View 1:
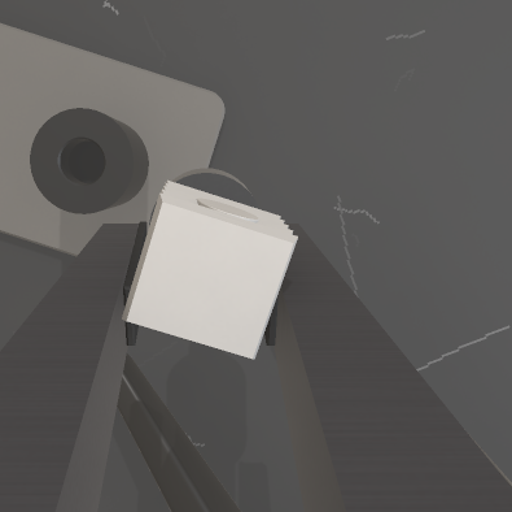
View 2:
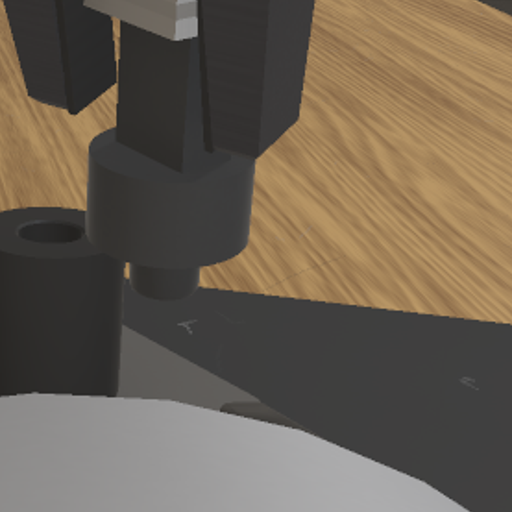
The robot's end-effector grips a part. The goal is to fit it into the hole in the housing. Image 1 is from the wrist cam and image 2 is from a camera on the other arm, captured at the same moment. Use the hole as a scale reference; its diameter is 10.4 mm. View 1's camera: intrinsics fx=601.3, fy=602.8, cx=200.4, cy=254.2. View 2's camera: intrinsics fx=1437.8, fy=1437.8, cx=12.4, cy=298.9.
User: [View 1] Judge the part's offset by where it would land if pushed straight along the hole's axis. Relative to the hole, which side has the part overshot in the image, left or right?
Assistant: Right

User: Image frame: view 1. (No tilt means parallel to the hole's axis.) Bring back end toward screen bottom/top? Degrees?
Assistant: Toward screen top, 5°

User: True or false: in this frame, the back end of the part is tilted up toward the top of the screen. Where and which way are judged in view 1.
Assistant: False

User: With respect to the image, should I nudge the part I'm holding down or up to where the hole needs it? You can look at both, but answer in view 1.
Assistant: up

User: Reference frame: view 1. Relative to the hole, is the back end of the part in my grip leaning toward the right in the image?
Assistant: Yes
